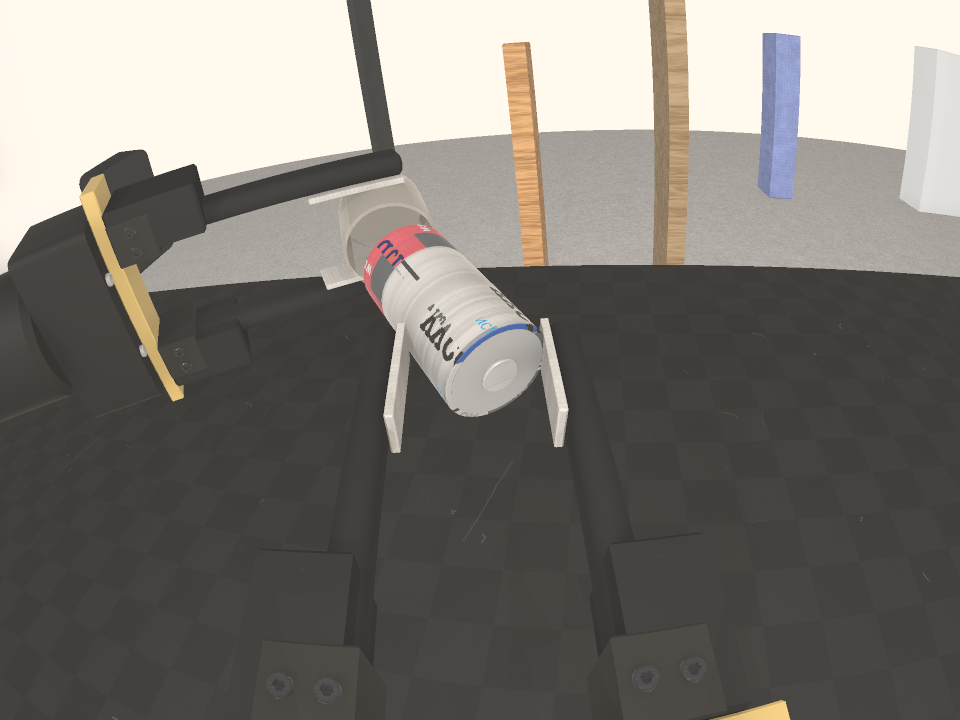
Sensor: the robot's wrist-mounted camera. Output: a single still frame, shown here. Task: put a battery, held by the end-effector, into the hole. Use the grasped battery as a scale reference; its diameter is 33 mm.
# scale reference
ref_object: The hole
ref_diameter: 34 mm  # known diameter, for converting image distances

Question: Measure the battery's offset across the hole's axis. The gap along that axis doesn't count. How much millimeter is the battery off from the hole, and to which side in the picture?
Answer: 3.4 mm to the right
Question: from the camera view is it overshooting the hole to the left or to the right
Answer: to the right
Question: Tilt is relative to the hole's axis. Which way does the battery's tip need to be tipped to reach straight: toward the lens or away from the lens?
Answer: Away from the lens, by 5°.
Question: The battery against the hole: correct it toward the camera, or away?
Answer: toward the camera
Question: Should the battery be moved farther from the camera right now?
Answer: No
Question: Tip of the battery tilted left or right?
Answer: Left
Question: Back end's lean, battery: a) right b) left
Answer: a
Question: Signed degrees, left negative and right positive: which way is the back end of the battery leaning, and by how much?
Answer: +14°
